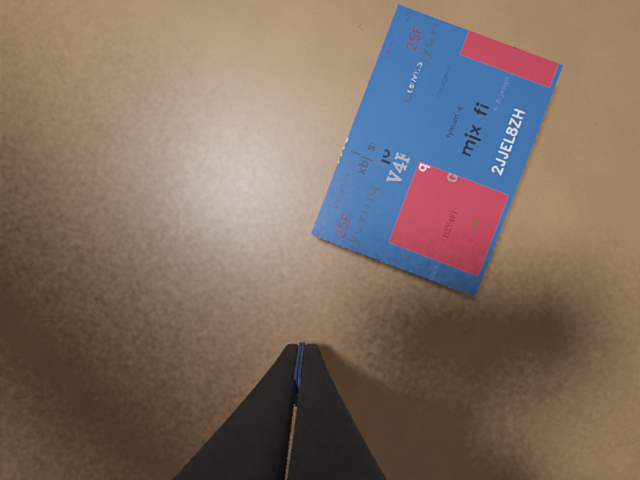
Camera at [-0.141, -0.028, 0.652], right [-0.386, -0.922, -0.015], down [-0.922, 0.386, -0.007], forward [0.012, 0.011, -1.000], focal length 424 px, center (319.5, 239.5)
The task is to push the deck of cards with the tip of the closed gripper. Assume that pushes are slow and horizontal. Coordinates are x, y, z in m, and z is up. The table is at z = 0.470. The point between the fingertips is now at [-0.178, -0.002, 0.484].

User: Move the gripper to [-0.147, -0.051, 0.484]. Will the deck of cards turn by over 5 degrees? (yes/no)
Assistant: no

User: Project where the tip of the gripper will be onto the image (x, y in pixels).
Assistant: [384, 232]

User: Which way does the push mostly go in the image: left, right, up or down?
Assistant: up

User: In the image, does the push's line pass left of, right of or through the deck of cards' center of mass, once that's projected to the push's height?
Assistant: Through it

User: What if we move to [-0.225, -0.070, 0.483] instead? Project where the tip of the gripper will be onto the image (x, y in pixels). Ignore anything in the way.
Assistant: [507, 396]
